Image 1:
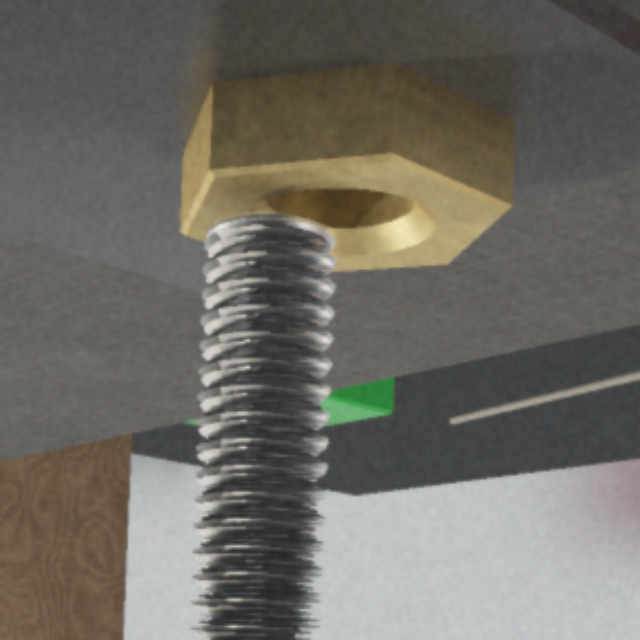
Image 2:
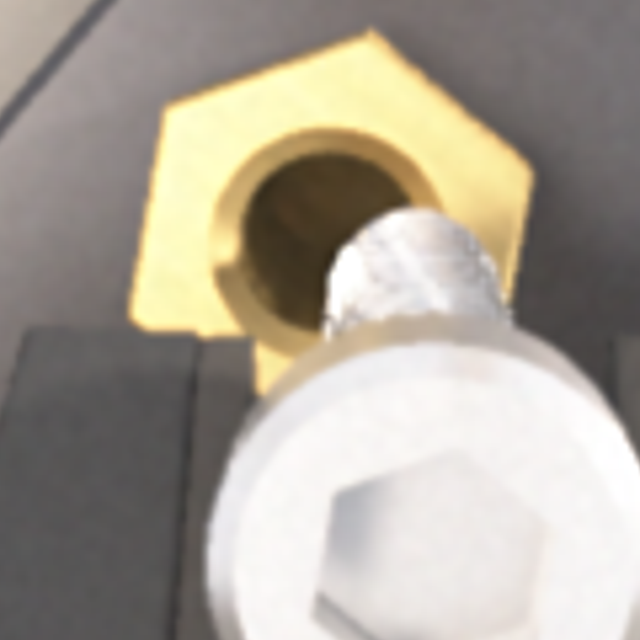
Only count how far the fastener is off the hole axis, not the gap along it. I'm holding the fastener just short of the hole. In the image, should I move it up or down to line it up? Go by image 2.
up

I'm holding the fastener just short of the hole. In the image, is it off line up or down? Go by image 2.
down

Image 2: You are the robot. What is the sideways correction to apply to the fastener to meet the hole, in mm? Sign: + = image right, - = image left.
-5.3 mm
